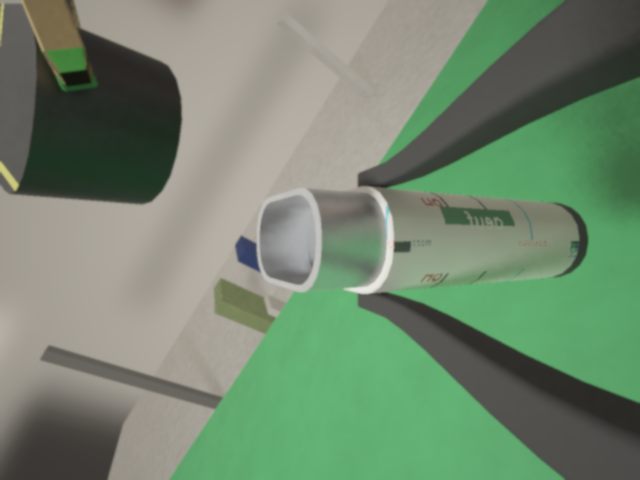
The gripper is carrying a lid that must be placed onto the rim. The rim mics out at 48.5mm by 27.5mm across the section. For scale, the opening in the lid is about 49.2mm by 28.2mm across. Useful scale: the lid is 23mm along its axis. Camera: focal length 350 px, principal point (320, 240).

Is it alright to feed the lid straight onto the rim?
No. Swing the lid's tail end 3° down in the image and 23° farther from the camera, pivoting on its leading end. Twist it 23° counterclockwise, as seen from its tail end. Move the lid 27.8 mm down in the image and 7.2 mm closer to the camera. Then slide it straight on.
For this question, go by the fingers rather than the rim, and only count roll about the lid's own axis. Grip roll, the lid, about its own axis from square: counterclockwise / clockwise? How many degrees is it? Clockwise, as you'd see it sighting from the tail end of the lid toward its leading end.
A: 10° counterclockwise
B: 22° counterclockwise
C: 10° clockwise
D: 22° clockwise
D
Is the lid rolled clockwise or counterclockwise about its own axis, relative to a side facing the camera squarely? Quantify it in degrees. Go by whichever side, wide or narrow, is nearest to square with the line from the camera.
5° clockwise
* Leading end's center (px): (126, 124)
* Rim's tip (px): (282, 239)
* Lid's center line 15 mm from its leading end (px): (52, 106)
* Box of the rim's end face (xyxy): [256, 187, 321, 291]
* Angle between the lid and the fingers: 72°
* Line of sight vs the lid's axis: 68°
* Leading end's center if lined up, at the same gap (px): (125, 239)
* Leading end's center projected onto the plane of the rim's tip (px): (278, 145)
